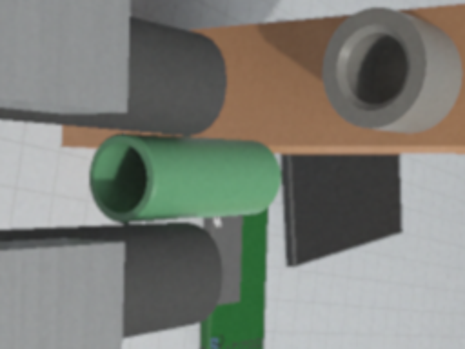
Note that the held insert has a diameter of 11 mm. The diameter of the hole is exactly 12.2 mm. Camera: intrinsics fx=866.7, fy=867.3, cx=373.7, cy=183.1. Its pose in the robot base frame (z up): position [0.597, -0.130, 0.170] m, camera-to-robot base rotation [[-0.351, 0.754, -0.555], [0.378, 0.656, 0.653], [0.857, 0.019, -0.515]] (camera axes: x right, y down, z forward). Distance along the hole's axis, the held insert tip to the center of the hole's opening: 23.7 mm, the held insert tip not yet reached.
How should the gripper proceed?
Tilt the held insert's tail end 4° farther from the camera, pivoting on its tip. Move the held insert 19.6 mm up in the image and 4.2 mm closer to the camera. Then guide it straight in.
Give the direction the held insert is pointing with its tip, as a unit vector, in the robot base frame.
[-0.66, 0.75, -0.07]
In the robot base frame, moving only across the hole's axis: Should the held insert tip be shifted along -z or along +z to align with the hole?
+z
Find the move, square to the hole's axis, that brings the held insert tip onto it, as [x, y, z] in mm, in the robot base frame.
[-14.4, -12.2, 6.6]
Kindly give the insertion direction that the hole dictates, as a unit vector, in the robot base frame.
[-0.65, 0.76, 0.00]
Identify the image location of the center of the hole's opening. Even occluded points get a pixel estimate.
[372, 67]
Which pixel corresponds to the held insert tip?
[249, 177]
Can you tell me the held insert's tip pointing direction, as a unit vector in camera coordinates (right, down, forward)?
[0.45, -0.01, 0.89]
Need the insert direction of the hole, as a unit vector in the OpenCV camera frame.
[0.52, 0.01, 0.86]
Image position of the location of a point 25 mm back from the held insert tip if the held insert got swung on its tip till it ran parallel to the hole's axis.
[121, 173]
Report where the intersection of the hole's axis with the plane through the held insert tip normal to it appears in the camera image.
[288, 47]
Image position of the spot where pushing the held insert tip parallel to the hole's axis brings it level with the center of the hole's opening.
[337, 179]
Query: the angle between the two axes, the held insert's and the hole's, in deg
4°
